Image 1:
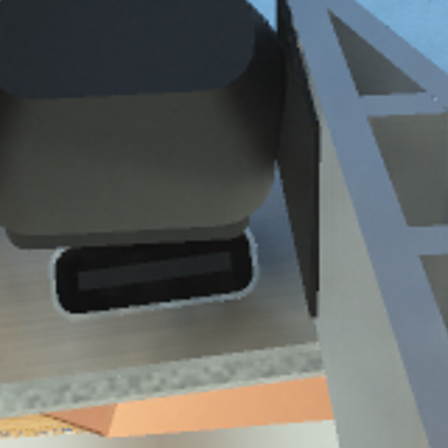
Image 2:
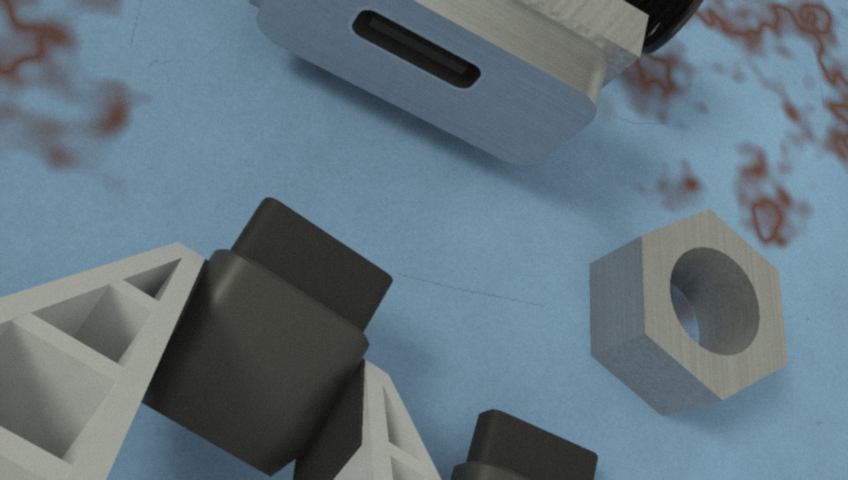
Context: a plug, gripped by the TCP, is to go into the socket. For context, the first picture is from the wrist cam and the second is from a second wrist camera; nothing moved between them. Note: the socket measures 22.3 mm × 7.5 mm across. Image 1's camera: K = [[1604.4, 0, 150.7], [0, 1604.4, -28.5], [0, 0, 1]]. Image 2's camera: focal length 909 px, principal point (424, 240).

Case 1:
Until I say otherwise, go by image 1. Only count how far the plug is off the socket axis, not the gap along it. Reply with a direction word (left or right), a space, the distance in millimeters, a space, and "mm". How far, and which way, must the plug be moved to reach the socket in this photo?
left 2.9 mm
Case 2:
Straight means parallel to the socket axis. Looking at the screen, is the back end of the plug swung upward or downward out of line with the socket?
upward
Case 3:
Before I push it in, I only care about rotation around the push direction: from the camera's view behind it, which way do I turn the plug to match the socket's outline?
Counterclockwise
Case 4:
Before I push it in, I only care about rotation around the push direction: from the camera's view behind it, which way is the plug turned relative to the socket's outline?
Clockwise
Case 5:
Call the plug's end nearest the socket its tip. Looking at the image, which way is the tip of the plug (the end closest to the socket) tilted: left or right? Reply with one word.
left
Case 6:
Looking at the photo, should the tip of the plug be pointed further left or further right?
It should be pointed further right.
